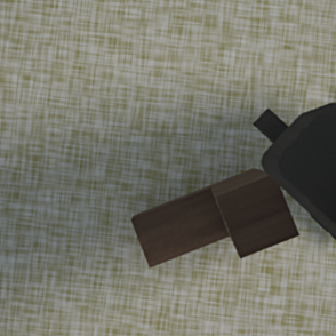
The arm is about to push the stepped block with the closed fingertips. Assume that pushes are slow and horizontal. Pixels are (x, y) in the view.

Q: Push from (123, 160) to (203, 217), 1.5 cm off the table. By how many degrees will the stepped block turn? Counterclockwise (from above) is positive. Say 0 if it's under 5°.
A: 25
